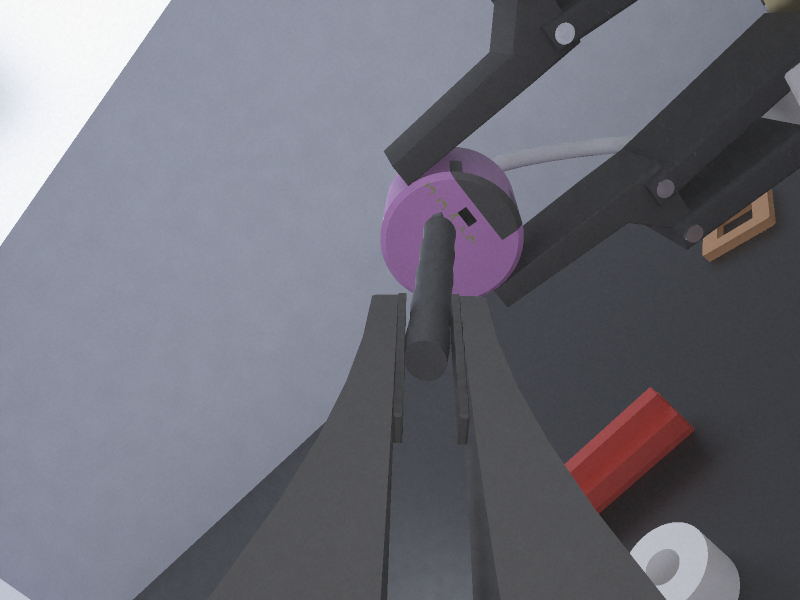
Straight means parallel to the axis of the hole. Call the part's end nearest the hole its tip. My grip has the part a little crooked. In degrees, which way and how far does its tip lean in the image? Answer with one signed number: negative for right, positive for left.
-3°

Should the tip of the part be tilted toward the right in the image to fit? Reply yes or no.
no

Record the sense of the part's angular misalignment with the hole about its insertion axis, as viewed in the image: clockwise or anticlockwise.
clockwise

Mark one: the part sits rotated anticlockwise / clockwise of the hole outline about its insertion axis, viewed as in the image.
clockwise

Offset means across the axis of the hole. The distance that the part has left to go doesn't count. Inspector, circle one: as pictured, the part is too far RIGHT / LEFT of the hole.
Left

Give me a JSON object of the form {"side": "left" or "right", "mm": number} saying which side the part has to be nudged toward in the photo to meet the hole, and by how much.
{"side": "right", "mm": 5.8}

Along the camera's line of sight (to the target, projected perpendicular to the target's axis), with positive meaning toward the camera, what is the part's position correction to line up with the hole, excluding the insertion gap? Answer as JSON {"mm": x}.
{"mm": -12.9}

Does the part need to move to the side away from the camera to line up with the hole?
Yes

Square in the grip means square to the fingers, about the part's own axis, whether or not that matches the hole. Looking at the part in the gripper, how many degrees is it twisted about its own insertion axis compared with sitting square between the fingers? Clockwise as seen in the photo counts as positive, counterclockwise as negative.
-23°

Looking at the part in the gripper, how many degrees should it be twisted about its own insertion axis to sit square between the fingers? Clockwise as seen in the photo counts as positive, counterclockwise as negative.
23°

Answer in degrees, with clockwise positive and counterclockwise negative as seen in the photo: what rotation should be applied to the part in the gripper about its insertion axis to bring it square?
+23°
